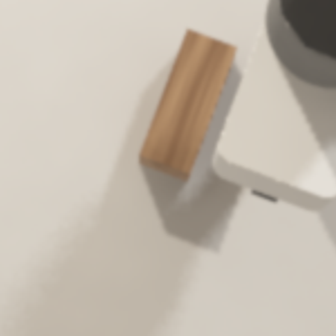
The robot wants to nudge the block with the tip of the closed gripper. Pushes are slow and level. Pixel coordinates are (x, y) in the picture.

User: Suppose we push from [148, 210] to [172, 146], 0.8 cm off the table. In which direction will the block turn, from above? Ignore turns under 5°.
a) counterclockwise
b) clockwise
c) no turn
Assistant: c
